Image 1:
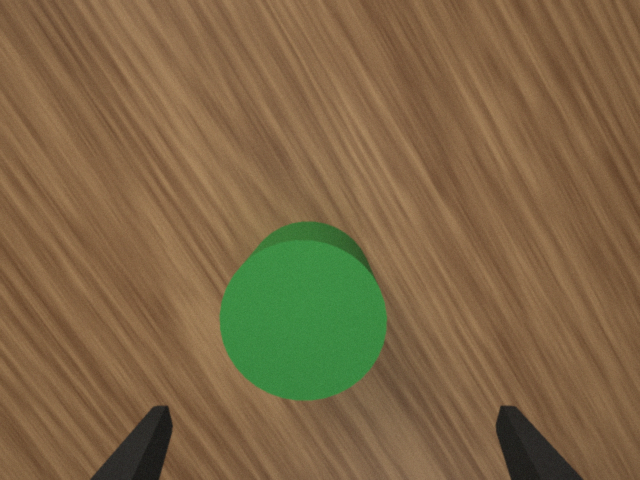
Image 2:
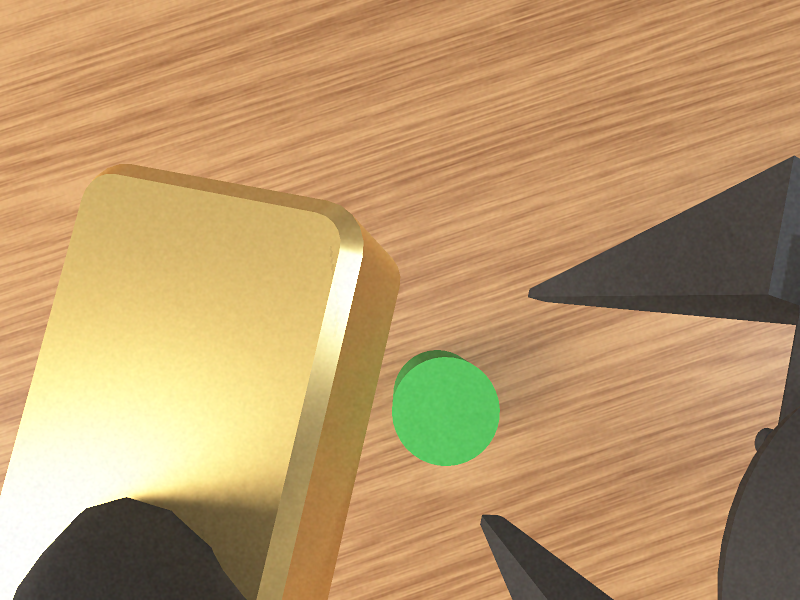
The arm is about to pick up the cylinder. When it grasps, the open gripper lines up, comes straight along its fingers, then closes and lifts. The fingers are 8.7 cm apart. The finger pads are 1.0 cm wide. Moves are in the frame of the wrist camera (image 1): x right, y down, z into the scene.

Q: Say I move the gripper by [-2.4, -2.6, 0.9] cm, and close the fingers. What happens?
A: It's held firmly, and lifts cleanly.

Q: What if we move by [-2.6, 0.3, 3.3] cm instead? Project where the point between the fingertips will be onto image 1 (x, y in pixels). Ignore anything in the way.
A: [254, 388]

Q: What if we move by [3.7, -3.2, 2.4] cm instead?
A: [449, 287]
